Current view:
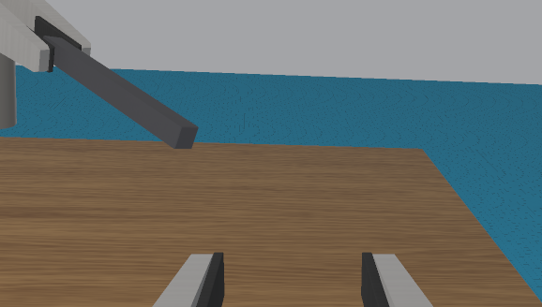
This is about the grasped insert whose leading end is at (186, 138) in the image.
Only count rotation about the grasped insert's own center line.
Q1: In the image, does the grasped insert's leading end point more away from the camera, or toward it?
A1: toward
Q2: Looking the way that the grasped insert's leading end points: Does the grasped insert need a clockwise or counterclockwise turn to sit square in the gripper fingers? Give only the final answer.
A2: clockwise
